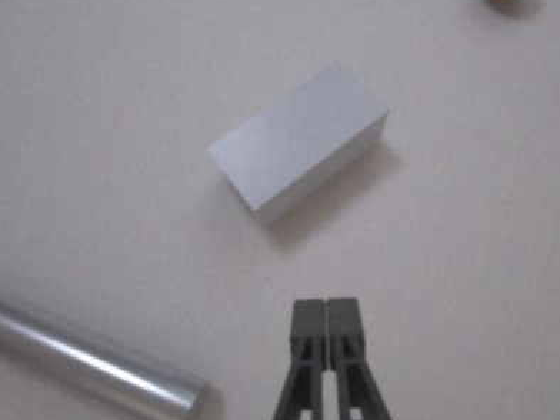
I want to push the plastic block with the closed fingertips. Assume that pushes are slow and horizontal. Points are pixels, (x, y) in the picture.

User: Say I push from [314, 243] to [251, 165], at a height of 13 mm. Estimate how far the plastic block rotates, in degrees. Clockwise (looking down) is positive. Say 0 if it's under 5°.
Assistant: 35
